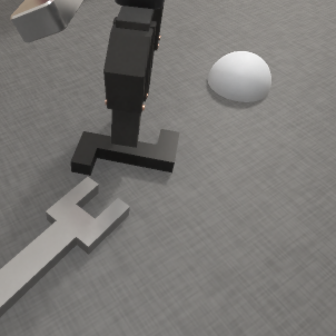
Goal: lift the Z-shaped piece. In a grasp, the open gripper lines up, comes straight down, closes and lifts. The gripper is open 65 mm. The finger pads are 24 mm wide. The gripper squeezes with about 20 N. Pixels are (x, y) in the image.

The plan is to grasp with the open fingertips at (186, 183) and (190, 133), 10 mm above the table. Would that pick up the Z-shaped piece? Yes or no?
No
